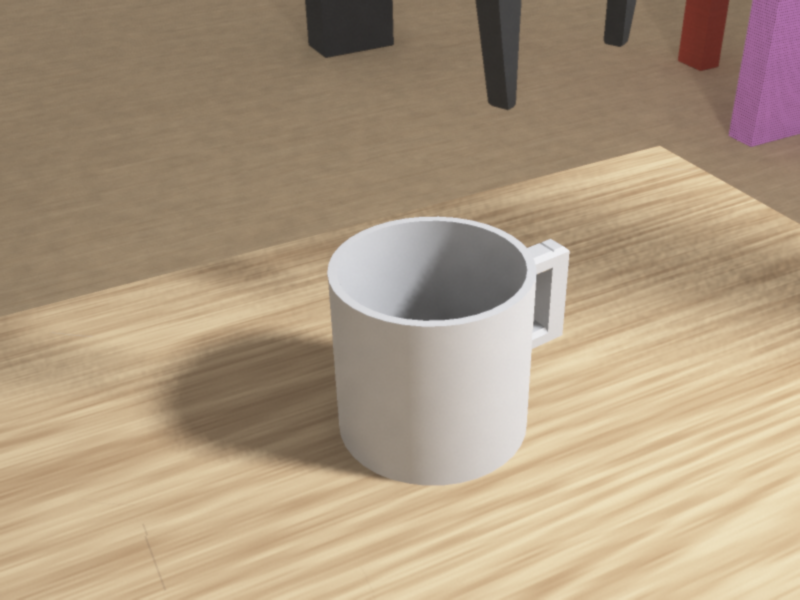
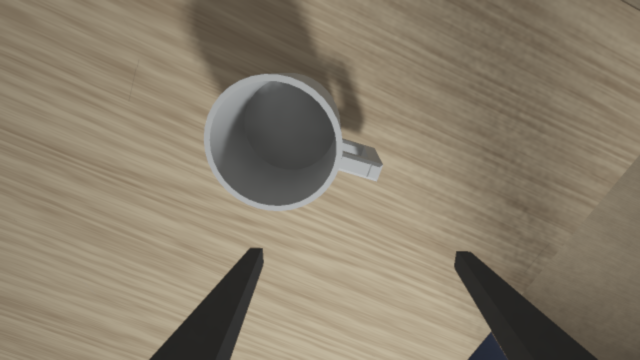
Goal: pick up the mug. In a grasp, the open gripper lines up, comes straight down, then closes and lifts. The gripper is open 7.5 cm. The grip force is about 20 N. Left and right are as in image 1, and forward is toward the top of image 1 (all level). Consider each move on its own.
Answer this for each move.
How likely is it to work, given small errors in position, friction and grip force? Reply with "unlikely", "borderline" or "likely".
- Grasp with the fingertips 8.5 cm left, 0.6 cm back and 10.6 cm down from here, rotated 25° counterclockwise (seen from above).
unlikely
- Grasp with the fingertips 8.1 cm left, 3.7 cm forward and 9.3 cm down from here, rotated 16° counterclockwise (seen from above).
unlikely
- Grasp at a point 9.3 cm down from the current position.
likely
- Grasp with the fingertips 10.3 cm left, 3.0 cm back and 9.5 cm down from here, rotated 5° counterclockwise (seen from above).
unlikely
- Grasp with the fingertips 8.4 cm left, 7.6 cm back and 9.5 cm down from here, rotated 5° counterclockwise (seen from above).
likely
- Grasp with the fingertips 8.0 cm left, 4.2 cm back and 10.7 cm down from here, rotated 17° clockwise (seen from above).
likely
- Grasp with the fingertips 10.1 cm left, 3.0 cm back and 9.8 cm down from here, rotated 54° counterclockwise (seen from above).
unlikely
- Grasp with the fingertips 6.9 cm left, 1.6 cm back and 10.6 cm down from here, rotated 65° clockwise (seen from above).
likely
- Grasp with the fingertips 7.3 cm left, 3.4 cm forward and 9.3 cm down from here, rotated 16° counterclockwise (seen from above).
unlikely
